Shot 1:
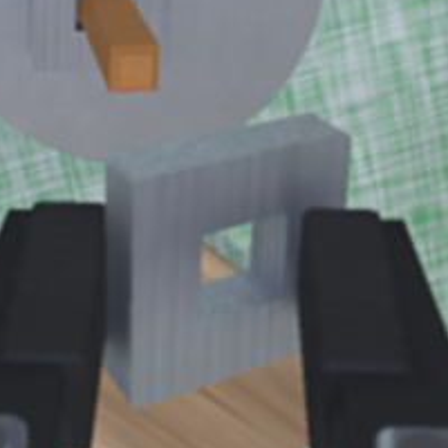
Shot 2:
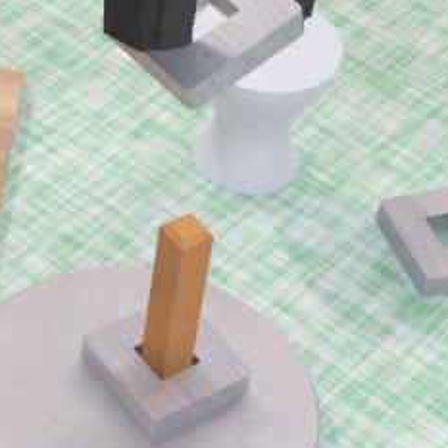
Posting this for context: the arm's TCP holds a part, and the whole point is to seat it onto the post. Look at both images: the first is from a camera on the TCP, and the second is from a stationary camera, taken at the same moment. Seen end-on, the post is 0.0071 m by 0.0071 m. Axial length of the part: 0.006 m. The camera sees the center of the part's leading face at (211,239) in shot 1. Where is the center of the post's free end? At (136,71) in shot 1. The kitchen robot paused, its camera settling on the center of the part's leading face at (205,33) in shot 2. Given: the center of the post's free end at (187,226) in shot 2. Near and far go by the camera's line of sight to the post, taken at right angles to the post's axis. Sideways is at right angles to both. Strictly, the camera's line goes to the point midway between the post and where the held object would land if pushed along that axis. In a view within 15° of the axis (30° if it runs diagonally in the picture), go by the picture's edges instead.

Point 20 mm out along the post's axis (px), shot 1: (162,124)
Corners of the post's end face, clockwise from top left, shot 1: (120,56), (152,55), (151,86), (119,87)
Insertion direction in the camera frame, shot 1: [-0.21, -0.26, 0.94]
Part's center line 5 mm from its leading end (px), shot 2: (200,14)
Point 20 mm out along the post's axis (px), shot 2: (200,147)
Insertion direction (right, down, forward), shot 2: [-0.01, 0.73, 0.68]
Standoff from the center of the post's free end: 0.045 m
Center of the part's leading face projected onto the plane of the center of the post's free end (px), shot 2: (176,218)
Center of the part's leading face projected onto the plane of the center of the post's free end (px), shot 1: (138,89)
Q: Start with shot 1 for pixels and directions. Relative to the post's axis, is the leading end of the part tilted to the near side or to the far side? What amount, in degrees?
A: 9° to the near side
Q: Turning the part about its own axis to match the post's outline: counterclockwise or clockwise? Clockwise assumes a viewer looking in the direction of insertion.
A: Clockwise
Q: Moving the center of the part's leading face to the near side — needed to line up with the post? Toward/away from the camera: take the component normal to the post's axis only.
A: Yes
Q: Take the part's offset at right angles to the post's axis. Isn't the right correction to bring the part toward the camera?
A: Yes
